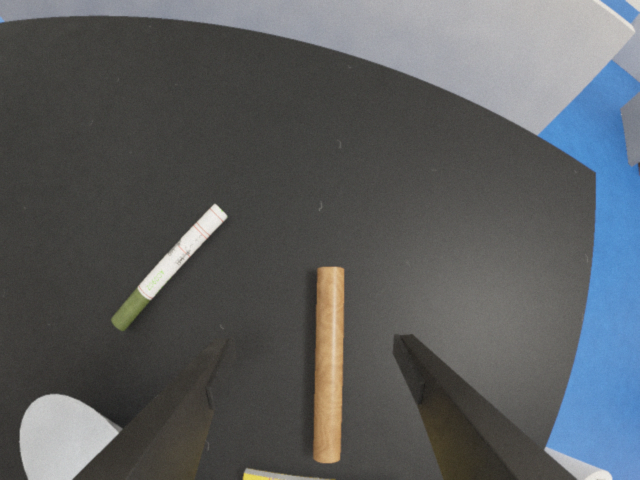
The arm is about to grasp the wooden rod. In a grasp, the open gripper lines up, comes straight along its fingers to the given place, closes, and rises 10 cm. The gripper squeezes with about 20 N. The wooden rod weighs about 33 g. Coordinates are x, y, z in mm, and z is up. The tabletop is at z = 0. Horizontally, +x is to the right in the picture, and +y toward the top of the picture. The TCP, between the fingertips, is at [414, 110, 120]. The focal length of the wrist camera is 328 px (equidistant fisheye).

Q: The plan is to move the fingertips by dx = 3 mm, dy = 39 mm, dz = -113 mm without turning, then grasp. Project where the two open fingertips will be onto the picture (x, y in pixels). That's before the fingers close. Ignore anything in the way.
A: [272, 290] and [361, 288]

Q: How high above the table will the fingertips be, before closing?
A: 6 mm

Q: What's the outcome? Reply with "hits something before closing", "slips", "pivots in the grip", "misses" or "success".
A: success

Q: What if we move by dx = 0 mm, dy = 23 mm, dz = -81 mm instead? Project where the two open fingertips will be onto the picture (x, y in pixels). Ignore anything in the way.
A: [263, 307] and [365, 305]
